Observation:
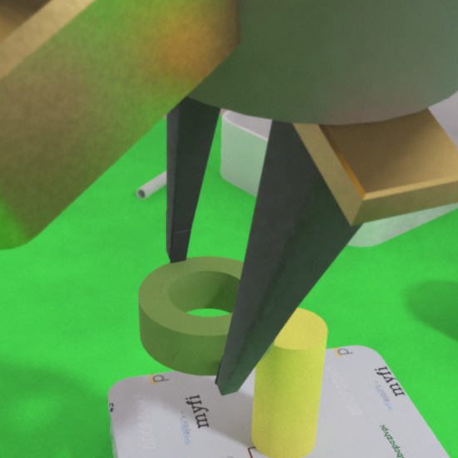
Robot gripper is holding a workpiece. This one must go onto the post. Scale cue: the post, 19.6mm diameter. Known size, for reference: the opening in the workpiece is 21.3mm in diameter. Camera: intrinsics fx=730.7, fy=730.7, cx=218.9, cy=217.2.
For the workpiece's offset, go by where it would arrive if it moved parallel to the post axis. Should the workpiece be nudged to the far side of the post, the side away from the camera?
Yes
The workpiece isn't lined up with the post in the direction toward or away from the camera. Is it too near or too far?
Too near
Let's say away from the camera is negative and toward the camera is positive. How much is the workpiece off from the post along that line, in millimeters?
+8 mm
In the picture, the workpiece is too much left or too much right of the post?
Too much left
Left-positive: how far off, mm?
23 mm
